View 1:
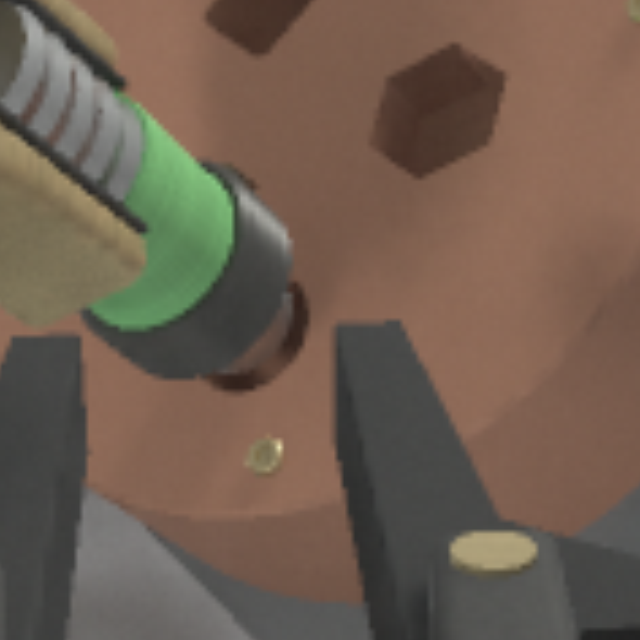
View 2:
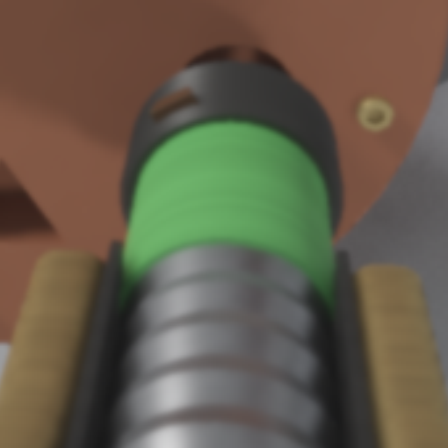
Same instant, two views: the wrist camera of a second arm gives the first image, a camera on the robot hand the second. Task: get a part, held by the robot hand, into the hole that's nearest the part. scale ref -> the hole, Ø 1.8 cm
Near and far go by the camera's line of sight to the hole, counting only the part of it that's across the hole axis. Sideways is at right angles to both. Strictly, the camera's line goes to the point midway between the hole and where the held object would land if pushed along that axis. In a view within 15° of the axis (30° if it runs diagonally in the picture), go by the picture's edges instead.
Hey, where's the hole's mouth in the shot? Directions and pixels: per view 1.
(249, 331)
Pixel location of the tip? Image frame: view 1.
(243, 323)
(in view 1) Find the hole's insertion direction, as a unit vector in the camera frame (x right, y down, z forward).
[0.52, 0.46, 0.72]
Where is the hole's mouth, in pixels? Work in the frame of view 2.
(235, 101)
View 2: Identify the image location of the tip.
(235, 107)
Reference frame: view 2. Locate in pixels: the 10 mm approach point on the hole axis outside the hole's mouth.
(234, 139)
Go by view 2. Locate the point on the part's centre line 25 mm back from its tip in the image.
(230, 217)
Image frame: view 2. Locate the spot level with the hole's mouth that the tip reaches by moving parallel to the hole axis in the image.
(235, 99)
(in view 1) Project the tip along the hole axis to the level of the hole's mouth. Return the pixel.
(251, 330)
